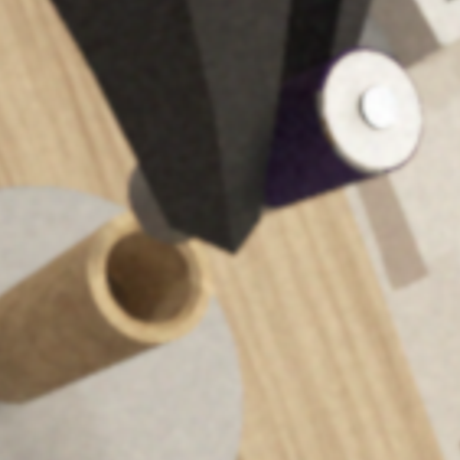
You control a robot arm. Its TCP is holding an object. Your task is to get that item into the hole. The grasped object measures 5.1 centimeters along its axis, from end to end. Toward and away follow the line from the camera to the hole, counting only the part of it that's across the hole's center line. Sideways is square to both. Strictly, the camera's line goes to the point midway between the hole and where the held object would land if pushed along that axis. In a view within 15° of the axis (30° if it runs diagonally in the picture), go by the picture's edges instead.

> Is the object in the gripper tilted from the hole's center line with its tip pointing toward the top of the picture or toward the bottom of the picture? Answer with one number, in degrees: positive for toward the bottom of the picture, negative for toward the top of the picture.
-5
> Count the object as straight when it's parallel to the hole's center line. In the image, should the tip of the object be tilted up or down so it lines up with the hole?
down
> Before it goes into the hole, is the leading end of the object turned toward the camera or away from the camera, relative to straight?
away
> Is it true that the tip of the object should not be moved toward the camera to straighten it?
No
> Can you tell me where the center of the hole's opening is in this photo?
[152, 275]
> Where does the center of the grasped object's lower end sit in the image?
[170, 196]
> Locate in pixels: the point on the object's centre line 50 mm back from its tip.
[374, 109]
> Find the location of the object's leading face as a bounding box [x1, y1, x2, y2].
[126, 148, 213, 244]
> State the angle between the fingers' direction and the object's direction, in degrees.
40°
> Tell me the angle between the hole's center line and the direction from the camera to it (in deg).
30°
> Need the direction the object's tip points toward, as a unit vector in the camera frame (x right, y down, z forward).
[-0.51, 0.10, 0.85]
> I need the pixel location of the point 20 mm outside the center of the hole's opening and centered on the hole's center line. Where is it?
[214, 241]
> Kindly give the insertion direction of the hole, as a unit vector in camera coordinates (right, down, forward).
[-0.52, 0.21, 0.83]
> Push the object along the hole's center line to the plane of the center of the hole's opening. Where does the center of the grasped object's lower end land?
[129, 223]
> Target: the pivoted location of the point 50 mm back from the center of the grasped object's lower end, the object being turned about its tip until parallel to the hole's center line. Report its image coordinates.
[375, 63]
